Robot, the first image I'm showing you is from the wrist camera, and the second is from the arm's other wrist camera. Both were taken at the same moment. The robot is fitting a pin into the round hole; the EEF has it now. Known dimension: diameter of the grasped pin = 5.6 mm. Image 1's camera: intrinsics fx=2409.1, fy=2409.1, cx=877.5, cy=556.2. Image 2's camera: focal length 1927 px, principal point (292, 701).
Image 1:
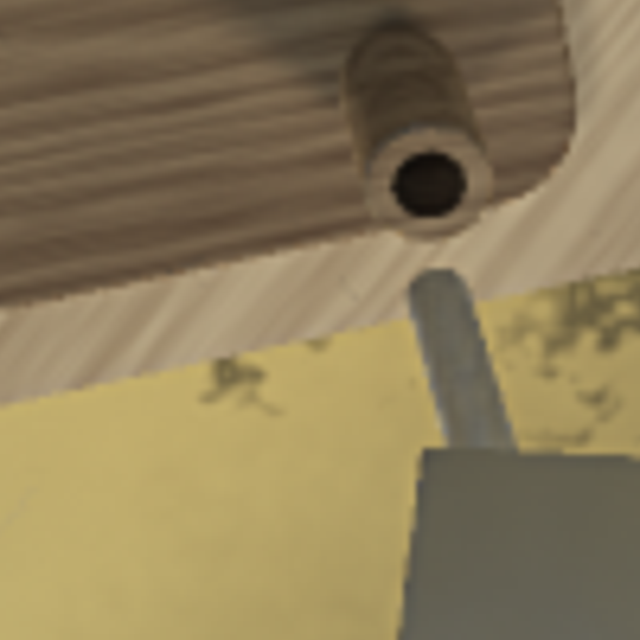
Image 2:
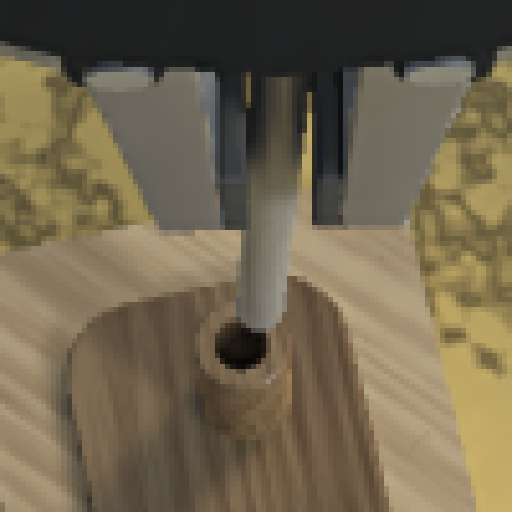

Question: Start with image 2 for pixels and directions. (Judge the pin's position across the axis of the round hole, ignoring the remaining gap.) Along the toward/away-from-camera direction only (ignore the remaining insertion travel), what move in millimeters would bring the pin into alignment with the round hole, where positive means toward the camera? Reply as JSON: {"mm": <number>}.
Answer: {"mm": -1.6}
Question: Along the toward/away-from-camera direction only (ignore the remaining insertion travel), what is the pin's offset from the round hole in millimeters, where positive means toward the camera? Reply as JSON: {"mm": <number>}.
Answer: {"mm": 1.6}
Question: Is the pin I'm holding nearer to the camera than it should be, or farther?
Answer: It's nearer than it should be.
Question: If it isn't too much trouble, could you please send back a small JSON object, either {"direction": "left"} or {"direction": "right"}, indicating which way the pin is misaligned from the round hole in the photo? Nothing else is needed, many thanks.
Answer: {"direction": "right"}
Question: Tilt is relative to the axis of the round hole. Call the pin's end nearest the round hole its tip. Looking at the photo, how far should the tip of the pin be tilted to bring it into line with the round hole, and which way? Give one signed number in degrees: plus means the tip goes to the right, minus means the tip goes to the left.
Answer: 4°
